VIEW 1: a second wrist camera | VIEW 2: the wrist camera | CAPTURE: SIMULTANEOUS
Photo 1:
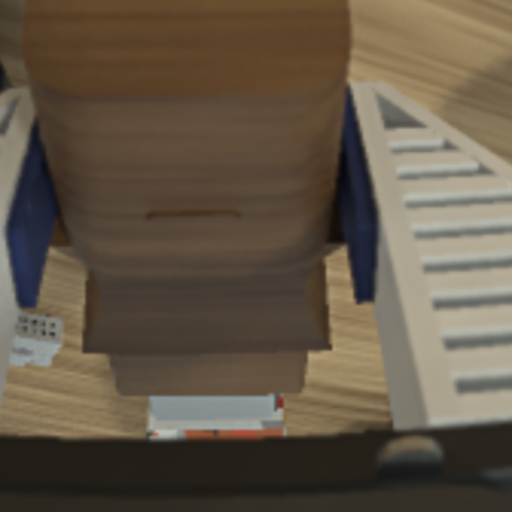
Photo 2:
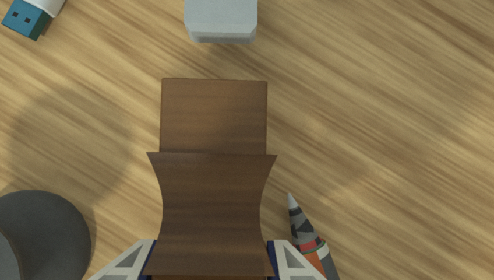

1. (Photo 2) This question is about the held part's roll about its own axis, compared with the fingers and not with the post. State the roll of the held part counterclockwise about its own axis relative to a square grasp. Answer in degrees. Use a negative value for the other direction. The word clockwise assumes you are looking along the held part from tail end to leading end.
0
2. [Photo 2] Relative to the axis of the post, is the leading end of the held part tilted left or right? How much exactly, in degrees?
0 degrees
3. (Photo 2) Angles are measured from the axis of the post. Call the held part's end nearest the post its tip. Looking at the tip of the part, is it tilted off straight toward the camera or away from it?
Toward
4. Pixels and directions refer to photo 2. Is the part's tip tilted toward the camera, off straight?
Yes.
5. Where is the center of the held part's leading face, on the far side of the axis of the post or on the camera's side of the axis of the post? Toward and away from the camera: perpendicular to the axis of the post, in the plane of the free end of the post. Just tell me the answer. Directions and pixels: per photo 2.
Camera's side
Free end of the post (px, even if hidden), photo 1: (209, 347)
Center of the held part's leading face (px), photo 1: (209, 343)
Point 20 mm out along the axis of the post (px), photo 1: (205, 304)
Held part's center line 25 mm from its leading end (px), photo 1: (205, 276)
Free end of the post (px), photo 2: (221, 38)
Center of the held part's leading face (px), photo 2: (217, 86)
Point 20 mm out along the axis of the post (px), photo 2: (220, 96)
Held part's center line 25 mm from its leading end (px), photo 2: (214, 166)
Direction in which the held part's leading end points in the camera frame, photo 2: [0.02, -1.00, 0.03]
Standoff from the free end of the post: 18.5 mm
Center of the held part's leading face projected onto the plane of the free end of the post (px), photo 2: (218, 29)
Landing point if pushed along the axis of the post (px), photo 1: (213, 380)
